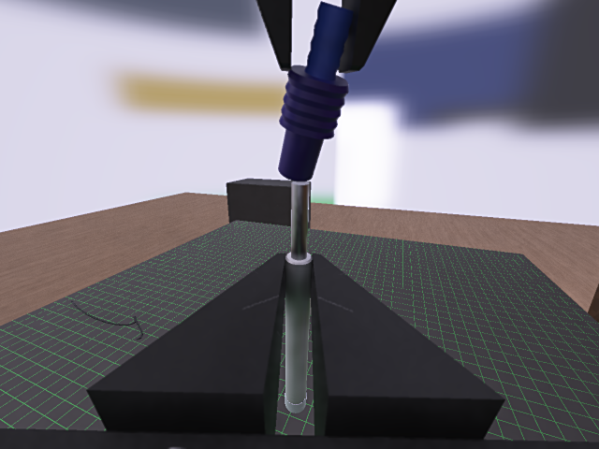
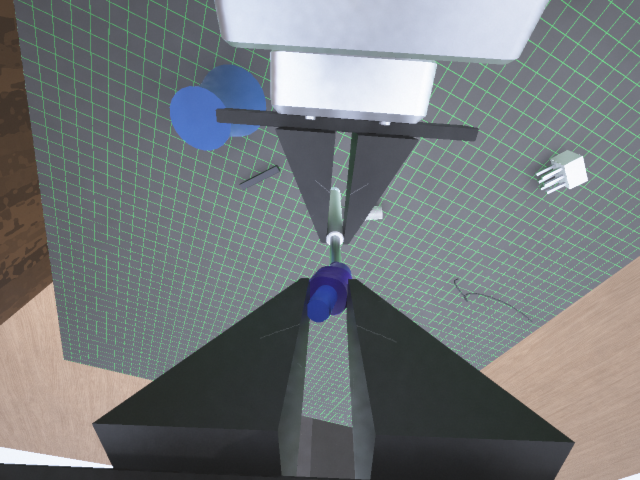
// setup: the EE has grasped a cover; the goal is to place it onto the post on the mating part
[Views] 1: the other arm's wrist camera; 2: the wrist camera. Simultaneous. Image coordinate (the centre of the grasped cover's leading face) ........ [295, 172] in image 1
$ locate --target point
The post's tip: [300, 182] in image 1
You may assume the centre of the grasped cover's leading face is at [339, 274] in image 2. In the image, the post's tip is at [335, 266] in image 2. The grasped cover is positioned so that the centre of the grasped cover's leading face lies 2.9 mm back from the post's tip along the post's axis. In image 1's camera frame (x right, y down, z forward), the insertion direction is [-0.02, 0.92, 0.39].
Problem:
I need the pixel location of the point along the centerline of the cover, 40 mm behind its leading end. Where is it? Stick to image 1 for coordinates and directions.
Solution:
[333, 24]

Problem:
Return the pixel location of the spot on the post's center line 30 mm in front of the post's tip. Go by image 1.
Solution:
[302, 78]

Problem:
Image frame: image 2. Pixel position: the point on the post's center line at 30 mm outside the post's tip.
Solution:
[336, 310]

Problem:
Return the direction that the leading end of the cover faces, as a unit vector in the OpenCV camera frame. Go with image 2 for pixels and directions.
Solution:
[0.23, -0.16, 0.96]

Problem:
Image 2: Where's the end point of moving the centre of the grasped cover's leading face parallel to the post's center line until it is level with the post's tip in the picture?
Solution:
[338, 270]

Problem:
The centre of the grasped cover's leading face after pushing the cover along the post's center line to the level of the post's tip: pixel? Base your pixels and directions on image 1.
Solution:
[295, 181]

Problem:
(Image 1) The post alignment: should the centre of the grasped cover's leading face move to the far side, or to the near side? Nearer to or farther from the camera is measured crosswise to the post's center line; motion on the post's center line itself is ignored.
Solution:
near side

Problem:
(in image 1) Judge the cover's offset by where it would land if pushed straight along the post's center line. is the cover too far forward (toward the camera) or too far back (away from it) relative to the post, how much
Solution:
too far back, 2.2 mm

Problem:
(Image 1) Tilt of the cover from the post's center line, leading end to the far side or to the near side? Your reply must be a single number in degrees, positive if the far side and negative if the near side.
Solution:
+18

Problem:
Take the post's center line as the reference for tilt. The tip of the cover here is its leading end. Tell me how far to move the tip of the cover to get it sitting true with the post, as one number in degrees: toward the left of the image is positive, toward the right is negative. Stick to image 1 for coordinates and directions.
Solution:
-12°
